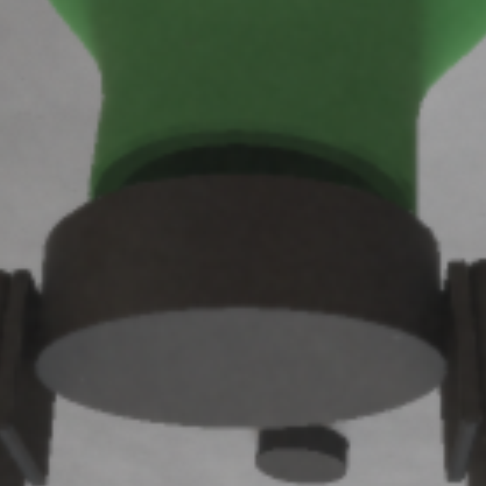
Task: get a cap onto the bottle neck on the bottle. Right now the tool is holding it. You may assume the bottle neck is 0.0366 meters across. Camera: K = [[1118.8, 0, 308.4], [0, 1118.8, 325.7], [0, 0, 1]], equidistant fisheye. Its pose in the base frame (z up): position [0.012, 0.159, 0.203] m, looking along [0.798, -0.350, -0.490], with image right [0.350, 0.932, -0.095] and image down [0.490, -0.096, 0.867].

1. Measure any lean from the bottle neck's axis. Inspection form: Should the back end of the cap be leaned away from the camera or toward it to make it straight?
The back end should be leaned 3° toward the camera.
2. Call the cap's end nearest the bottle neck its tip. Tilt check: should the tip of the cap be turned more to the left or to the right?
right
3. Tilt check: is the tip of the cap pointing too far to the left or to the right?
left
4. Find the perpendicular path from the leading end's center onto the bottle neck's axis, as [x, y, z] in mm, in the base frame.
[1.9, -0.1, -0.3]
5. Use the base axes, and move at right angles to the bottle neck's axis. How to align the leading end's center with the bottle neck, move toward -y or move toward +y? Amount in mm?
-y, 0.1 mm
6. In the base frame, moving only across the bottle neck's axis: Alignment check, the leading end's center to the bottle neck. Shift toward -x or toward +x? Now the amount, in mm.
+x, 1.9 mm
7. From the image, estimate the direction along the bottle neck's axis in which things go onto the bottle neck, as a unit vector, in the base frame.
[-0.13, 0.00, -0.99]
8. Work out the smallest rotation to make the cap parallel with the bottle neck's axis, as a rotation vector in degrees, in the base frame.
[2, -4, 0]
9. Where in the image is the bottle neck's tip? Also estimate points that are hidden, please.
(252, 215)
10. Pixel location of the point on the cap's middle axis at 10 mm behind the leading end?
(241, 351)
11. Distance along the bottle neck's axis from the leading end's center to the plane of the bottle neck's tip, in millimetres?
6.6 mm
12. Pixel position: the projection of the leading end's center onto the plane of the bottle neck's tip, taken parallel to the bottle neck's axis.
(246, 207)
